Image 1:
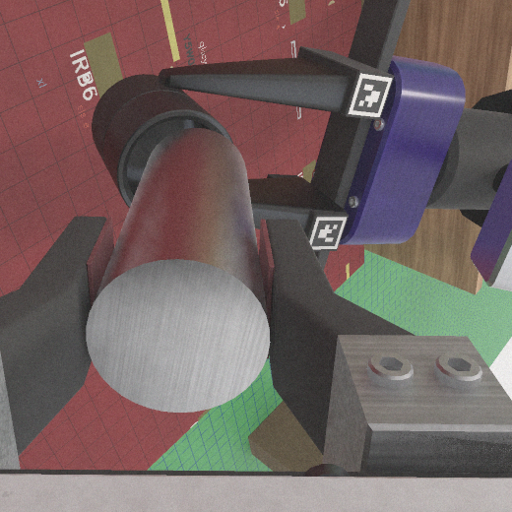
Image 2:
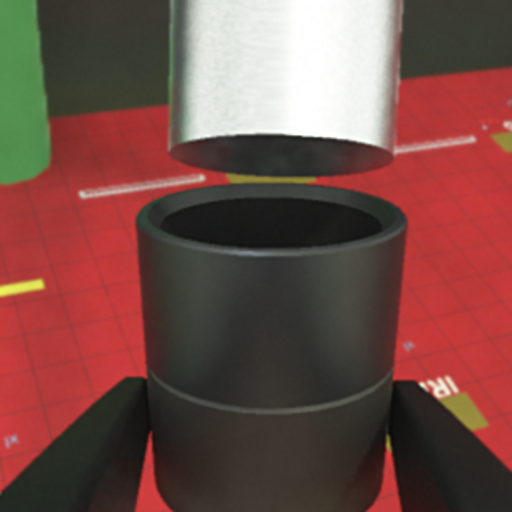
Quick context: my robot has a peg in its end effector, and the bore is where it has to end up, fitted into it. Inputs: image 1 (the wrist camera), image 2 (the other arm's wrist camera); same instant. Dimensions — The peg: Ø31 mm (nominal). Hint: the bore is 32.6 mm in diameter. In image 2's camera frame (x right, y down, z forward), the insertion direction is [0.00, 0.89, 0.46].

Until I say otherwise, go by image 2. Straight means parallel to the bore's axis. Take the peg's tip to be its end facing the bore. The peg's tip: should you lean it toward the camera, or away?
away
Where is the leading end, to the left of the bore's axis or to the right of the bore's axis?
right
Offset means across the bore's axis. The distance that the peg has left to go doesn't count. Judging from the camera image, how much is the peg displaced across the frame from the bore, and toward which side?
1.3 mm toward the right
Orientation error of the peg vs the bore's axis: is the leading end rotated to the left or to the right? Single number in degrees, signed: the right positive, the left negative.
-1
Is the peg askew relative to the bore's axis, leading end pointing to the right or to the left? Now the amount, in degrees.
left, 1°
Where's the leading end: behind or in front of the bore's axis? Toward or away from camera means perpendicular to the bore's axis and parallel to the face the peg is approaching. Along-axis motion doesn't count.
in front
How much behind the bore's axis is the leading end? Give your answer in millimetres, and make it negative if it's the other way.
-2.7
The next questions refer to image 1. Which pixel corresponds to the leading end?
(196, 177)
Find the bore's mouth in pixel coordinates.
(179, 171)
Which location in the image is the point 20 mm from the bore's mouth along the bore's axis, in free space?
(199, 197)
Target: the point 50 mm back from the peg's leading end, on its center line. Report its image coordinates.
(188, 249)
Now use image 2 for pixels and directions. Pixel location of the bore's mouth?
(271, 211)
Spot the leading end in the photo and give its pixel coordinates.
(281, 158)
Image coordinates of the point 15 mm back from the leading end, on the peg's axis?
(284, 45)
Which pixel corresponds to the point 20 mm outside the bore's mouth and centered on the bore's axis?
(272, 63)
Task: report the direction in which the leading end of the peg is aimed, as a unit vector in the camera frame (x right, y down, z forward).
[-0.03, 0.99, 0.10]
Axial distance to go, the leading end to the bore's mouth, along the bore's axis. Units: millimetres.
8.1 mm
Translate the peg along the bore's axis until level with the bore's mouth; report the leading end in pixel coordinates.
(280, 216)
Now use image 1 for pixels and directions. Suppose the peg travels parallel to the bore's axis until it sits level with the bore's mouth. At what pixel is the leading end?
(188, 167)
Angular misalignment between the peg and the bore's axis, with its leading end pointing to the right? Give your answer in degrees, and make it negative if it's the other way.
+21
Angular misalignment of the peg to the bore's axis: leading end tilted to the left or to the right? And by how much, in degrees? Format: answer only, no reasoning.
right, 21°
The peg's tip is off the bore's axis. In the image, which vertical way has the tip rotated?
Down
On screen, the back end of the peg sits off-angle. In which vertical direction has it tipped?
Up
